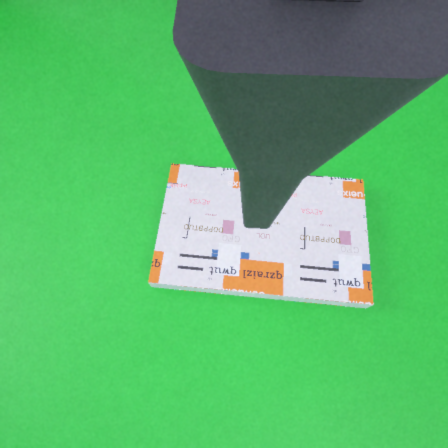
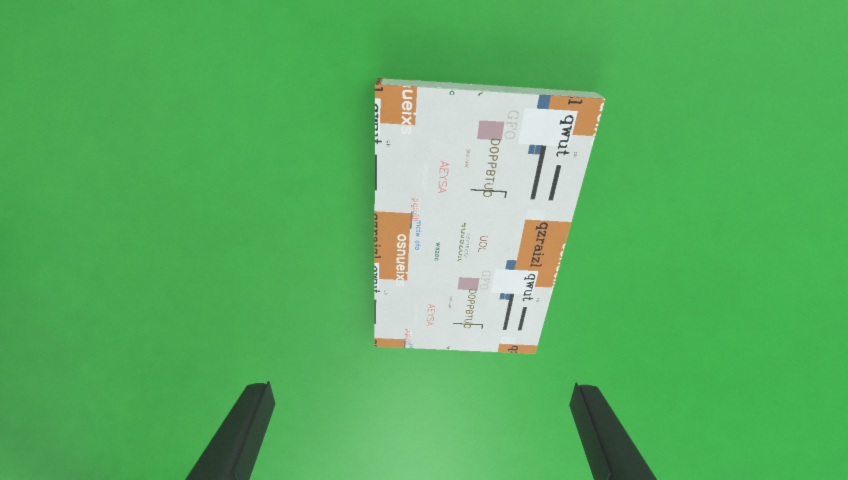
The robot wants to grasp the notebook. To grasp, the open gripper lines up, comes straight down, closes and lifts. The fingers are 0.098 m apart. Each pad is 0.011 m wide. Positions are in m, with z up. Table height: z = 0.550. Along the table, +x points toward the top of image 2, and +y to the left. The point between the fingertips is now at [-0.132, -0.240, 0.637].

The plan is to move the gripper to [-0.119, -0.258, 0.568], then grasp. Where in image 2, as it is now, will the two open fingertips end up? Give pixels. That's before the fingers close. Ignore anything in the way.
[353, 245] and [573, 246]

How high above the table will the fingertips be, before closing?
0.018 m

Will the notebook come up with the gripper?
No

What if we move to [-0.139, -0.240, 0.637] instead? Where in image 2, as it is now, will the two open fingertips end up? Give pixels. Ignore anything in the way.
[276, 405] and [568, 406]
